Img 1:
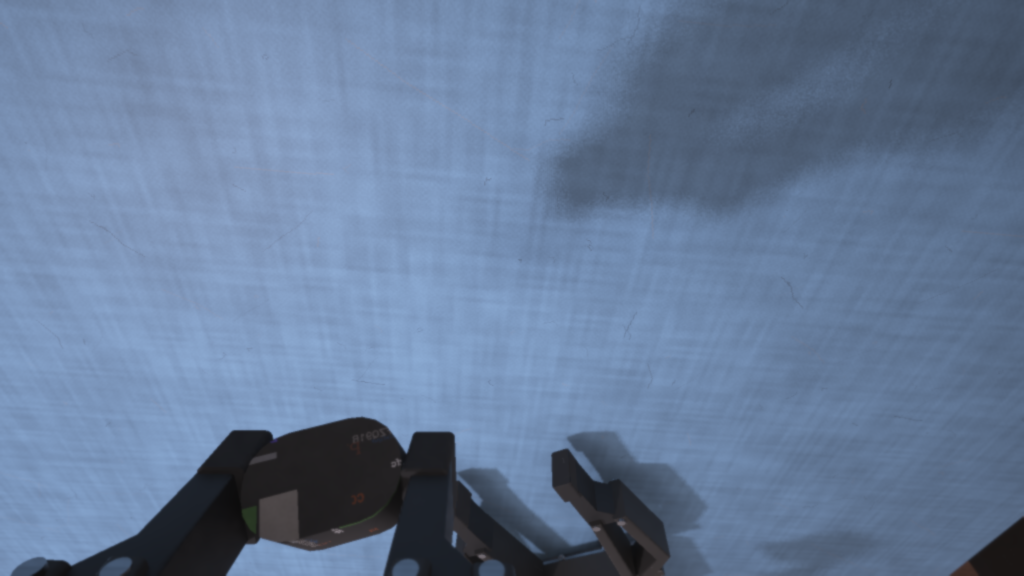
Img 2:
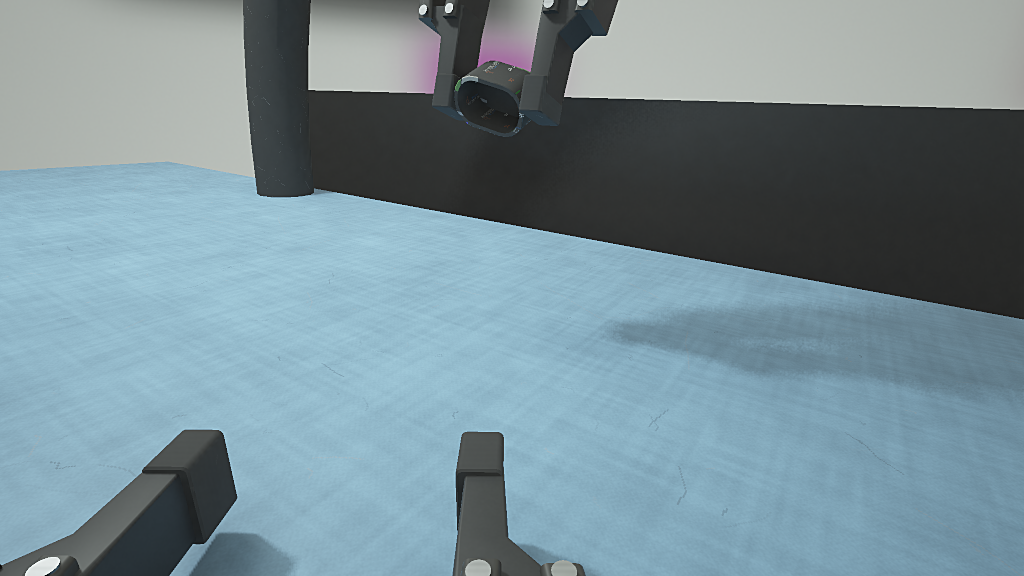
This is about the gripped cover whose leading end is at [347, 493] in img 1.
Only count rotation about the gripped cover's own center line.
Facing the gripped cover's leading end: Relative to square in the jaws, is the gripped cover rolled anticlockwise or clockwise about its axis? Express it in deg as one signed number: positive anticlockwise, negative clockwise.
-15
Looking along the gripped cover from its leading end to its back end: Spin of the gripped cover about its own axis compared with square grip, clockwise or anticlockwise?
Clockwise
